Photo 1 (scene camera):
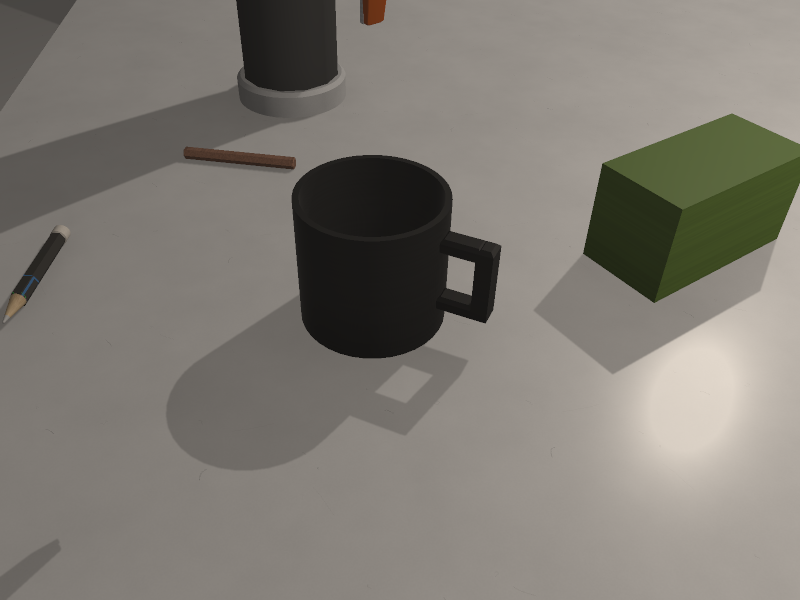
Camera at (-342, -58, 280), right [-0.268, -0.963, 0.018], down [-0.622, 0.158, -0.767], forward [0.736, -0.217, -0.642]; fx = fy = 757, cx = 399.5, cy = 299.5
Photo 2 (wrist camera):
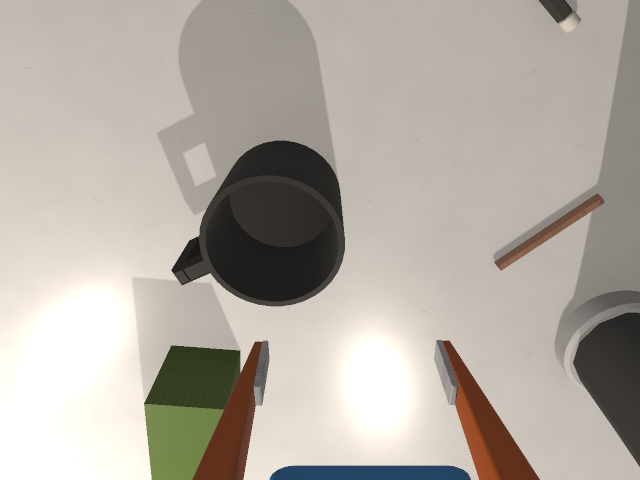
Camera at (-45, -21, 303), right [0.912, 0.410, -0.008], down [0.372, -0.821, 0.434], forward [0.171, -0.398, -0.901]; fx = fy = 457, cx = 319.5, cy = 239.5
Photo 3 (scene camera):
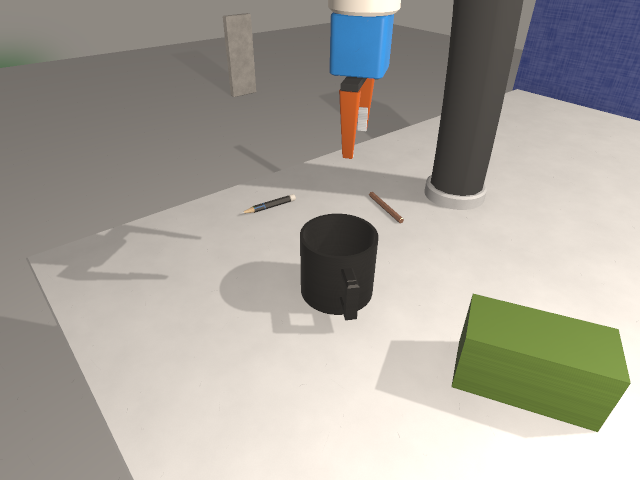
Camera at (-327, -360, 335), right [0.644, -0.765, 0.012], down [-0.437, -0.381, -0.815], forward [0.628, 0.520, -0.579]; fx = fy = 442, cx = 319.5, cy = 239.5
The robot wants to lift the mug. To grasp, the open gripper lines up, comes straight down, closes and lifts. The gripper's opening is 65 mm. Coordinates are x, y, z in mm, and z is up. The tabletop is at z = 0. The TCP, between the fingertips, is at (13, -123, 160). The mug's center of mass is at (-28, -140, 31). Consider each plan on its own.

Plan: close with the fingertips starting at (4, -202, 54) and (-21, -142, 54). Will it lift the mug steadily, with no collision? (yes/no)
yes

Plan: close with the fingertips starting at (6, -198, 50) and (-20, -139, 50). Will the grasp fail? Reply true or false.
false

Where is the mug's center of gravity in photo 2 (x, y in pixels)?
(271, 218)

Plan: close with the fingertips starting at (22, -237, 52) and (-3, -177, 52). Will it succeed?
No

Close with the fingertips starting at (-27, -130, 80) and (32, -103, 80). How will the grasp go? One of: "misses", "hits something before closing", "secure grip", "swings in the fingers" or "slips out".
misses

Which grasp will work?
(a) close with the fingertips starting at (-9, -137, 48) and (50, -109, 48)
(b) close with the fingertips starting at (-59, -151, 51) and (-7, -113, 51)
(a)

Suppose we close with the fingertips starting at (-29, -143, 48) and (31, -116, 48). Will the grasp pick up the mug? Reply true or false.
true

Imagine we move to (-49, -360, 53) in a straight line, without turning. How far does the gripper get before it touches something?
About 239 mm

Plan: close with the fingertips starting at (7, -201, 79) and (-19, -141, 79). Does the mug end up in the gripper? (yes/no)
no

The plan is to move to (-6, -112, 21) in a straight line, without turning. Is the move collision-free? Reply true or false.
true

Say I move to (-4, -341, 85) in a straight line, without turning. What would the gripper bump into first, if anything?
Nothing
